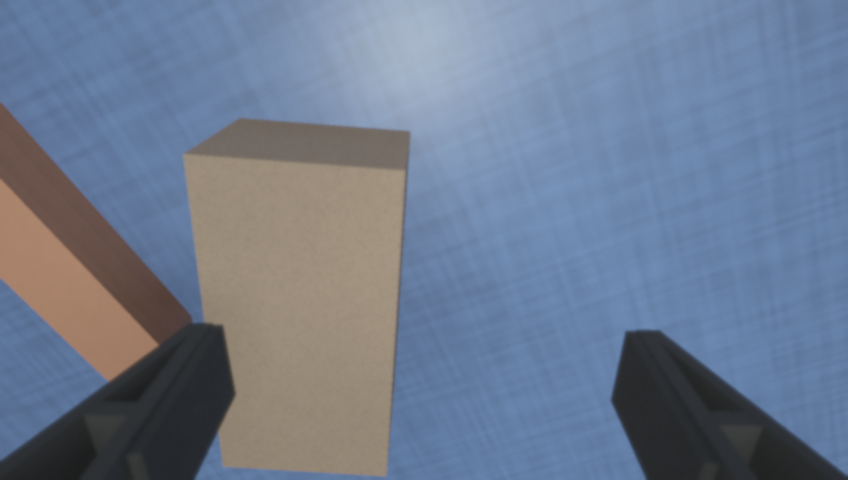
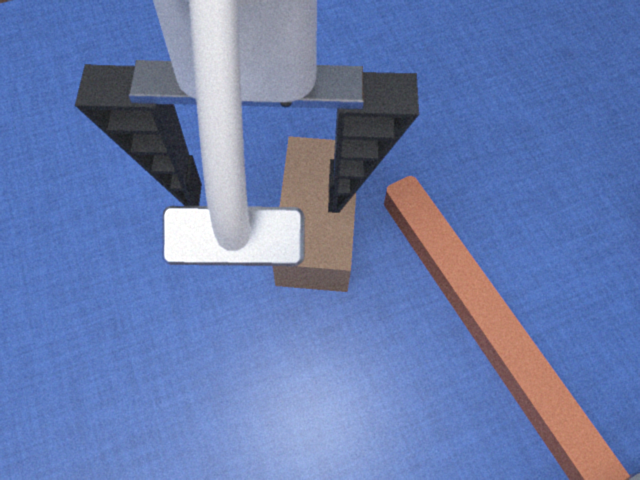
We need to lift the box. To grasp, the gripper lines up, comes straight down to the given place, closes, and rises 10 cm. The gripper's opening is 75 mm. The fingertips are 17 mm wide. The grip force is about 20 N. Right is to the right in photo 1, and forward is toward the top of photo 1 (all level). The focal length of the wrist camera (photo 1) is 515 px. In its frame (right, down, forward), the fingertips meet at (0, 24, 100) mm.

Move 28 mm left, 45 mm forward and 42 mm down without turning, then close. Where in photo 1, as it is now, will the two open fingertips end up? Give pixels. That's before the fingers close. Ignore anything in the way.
(142, 85) and (466, 90)

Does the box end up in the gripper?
No

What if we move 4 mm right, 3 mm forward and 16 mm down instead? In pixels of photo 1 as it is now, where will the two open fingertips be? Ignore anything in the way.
(273, 302) and (615, 307)

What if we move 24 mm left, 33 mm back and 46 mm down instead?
(222, 351) and (470, 355)

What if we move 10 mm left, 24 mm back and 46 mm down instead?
(264, 327) and (518, 331)
